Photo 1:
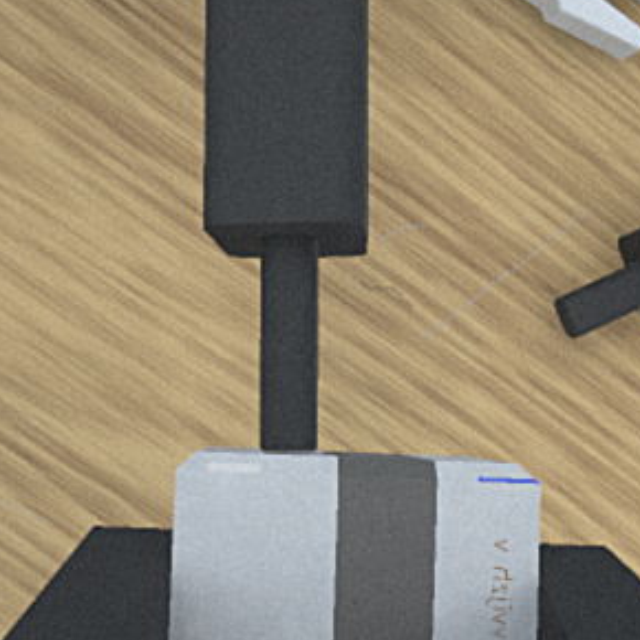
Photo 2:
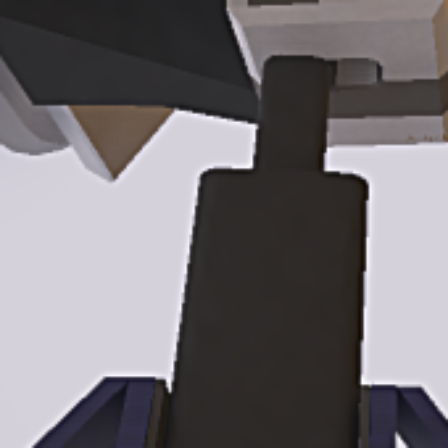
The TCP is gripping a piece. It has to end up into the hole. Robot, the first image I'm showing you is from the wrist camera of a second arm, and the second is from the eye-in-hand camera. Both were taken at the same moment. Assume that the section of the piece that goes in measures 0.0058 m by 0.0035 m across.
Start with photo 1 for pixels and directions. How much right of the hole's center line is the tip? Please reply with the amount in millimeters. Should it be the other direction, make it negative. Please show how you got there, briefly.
Tip at (289, 450), hole at (311, 452)
Gap along the axis ≈ 0.2 mm
Pushed straight in, it lands at (288, 453)
Its miss has a component of 22.5 px left
Scale that way ≈ 15.26 px/mm
Offset = 22.5 / 15.26 = 1.5 mm
Answer: -1.5

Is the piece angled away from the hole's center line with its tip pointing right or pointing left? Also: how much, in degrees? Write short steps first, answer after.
Tip at (289, 450)
20 mm back along its center line: (290, 140)
If it were straight, that would be at (300, 140)
The difference has a component of 9.3 px left
At about 15.49 px/mm, that's 9.3 / 15.49 = 0.6 mm
Its back end leans asin(0.6 / 20) = 2° that way, so its tip points right
Answer: 2 degrees right

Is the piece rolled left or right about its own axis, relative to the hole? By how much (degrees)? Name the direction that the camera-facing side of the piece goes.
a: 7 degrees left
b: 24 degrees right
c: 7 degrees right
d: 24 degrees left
a

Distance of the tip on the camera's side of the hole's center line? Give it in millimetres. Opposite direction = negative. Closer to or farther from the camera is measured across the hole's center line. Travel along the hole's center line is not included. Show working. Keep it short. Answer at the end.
Photo 1: tip at (289, 450), hole at (311, 452)
Photo 2: tip at (297, 67), hole at (345, 74)
Let g be the gap along the axis, d the offset away from photo 1's camera, and s the offset to the right in photo 1
s ≈ -1.5 mm
In photo 1 it looks 0.1 mm out along the axis: 1.0 g + 0.02 d = 0.1
In photo 2 it looks -4.2 mm across the axis (right is positive): 0.99 d + 0.11 s = -4.2
Solving: g = 0.2 mm, d = -4.1 mm
Answer: 4.1
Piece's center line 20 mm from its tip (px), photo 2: (279, 277)
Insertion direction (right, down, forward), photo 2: [0.02, -0.86, 0.51]
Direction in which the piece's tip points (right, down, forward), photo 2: [0.02, -0.84, 0.54]
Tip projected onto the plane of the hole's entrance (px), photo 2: (297, 65)

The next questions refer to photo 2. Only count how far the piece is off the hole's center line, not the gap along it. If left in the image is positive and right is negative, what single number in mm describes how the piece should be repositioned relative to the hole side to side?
-4.2 mm

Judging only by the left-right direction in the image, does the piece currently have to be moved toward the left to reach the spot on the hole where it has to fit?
No
